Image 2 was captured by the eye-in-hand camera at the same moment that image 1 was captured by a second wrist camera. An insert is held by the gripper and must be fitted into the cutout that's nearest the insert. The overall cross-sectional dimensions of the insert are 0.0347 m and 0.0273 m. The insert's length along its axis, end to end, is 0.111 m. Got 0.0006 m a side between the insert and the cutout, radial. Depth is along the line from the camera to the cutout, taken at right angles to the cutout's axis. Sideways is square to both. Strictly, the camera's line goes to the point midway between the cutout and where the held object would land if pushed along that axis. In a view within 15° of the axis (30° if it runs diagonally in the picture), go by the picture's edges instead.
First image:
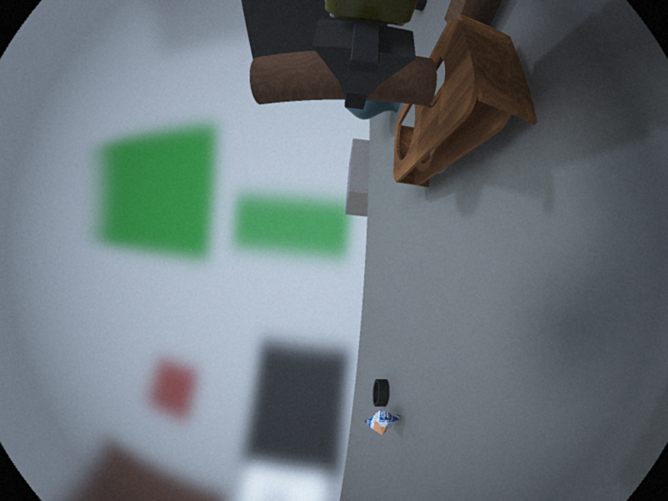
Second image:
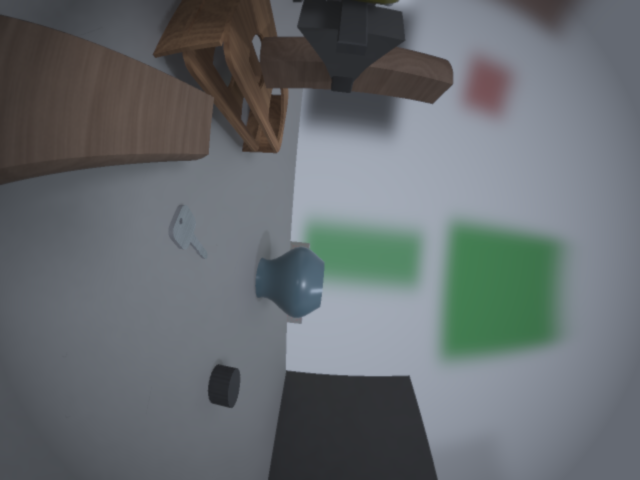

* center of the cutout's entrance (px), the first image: (433, 81)
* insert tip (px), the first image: (428, 82)
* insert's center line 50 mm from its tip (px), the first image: (351, 74)
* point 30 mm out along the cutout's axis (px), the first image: (389, 71)
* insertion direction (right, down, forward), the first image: [0.99, 0.10, 0.01]
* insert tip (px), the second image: (265, 63)
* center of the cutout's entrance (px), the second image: (259, 61)
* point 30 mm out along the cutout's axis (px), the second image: (309, 62)
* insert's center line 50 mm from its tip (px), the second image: (348, 66)
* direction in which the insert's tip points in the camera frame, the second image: [-1.00, -0.02, -0.06]
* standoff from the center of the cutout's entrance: 3.4 mm
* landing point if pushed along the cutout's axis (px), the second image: (259, 63)
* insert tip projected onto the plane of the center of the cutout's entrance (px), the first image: (432, 83)
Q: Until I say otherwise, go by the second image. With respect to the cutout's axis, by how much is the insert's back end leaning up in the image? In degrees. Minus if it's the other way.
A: 1
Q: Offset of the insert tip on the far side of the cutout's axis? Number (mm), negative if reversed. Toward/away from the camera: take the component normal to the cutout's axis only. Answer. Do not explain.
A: 1.4
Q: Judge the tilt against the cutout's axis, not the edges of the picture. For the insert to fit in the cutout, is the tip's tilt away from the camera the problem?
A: No
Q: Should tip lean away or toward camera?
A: away
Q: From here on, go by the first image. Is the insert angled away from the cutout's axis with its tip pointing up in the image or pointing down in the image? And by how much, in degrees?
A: up, 5°
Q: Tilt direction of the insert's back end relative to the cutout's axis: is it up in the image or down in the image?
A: down
